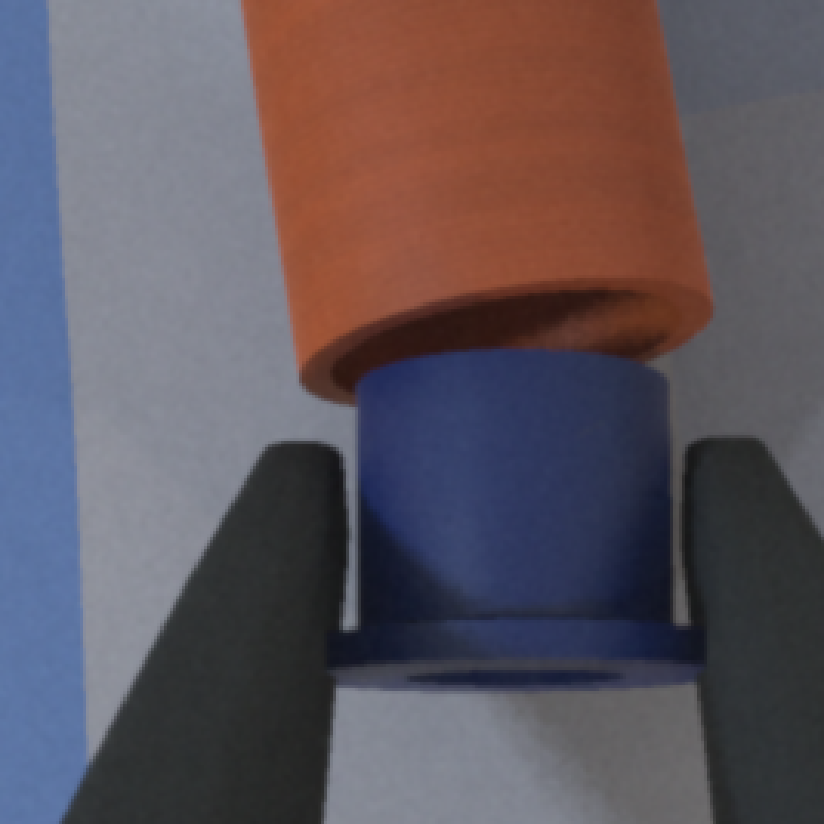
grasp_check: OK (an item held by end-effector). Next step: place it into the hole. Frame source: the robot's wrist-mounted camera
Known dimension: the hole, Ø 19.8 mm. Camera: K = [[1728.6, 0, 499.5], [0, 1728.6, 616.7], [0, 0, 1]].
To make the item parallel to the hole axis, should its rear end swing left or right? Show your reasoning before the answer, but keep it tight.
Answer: Leading end at (513, 390)
10 mm back along its center line: (515, 562)
If it were straight, that would be at (542, 560)
The difference has a component of 27.3 px left
At about 17.63 px/mm, that's 27.3 / 17.63 = 1.5 mm
Its rear end leans asin(1.5 / 10) = 9° that way, so its leading end points right
=> right
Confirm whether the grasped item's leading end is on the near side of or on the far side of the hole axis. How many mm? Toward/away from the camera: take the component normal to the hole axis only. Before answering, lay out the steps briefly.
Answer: Leading end at (513, 390), hole at (506, 350)
Gap along the axis ≈ 1.5 mm
Pushed straight in, it lands at (508, 364)
Its miss has a component of 14.1 px to the far side
Scale that way ≈ 4.64 px/mm
Offset = 14.1 / 4.64 = 3.0 mm
=> far side, 3.0 mm
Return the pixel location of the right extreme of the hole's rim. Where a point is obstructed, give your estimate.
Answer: (682, 319)
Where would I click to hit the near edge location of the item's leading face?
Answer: (505, 349)
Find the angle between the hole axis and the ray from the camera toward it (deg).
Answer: 75°
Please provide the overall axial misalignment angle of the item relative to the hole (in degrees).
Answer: 9°
